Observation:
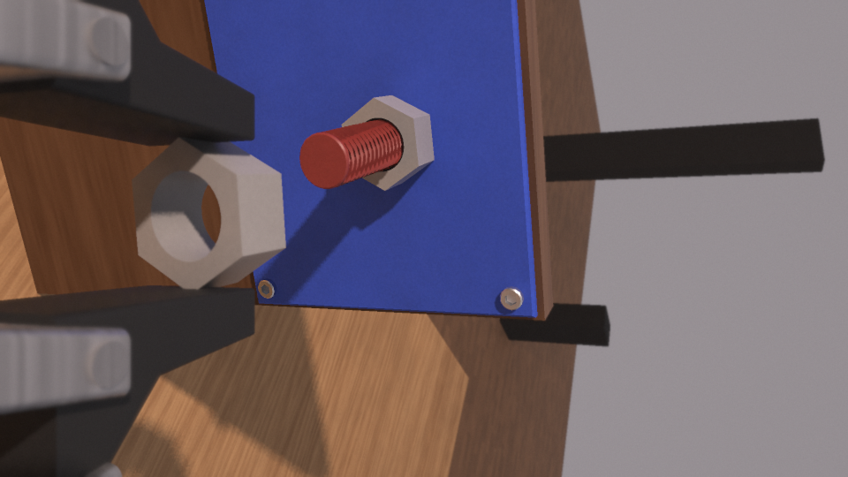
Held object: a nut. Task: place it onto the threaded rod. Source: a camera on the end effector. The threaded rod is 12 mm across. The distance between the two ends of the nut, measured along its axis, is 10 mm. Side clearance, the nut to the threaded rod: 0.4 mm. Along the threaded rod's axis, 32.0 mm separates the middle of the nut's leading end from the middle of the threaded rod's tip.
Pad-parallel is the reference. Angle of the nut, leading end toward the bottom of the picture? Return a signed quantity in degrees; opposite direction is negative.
-6
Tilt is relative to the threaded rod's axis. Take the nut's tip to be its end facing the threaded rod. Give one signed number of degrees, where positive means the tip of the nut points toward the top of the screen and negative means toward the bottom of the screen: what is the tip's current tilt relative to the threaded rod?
-9
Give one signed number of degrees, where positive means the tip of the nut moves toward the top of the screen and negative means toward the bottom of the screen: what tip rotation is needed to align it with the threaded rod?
9
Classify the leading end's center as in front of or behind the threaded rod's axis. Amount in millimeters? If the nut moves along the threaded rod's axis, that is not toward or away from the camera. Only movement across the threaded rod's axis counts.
In front, 2.4 mm
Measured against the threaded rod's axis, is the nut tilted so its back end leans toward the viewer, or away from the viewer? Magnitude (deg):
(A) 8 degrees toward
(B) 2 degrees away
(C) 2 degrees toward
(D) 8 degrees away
C
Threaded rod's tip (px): (322, 161)
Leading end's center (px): (233, 211)
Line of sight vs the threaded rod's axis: 33 degrees
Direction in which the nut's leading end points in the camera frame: [0.39, -0.11, 0.91]
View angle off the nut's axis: 40 degrees
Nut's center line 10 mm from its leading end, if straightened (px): (187, 227)
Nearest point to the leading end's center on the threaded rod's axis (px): (214, 192)
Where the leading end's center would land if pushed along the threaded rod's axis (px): (338, 176)
